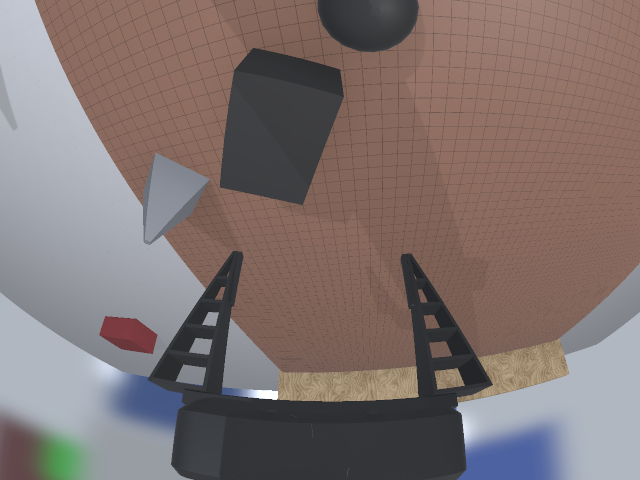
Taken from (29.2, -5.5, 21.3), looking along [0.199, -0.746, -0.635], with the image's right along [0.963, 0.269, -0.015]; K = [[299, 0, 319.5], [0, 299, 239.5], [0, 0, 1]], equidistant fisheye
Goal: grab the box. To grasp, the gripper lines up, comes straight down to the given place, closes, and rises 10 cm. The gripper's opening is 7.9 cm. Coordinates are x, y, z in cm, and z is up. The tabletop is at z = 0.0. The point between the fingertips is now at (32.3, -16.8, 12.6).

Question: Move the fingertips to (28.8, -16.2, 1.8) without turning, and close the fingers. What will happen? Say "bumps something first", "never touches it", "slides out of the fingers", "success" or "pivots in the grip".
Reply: success

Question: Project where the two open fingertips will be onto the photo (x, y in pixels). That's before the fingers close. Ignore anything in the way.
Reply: (226, 123) and (333, 121)

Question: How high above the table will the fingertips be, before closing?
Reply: 1.8 cm

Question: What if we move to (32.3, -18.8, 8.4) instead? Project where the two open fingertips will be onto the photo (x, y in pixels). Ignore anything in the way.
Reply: (252, 219) and (376, 220)

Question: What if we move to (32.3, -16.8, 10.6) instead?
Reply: (249, 224) and (395, 226)
